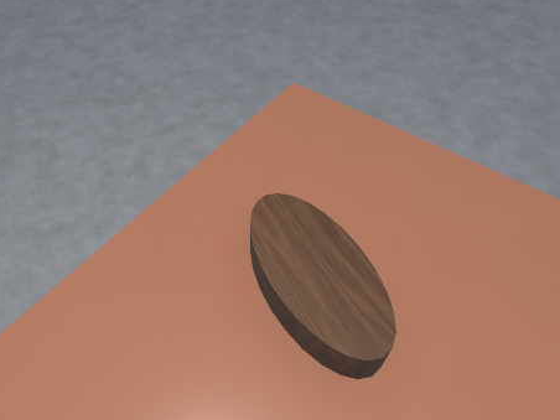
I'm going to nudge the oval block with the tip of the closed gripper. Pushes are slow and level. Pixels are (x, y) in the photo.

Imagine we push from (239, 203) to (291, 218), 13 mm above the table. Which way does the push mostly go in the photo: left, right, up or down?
right

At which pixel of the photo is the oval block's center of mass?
(314, 279)

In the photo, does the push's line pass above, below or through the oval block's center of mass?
Above it

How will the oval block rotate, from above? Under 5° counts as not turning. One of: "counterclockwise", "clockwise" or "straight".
clockwise
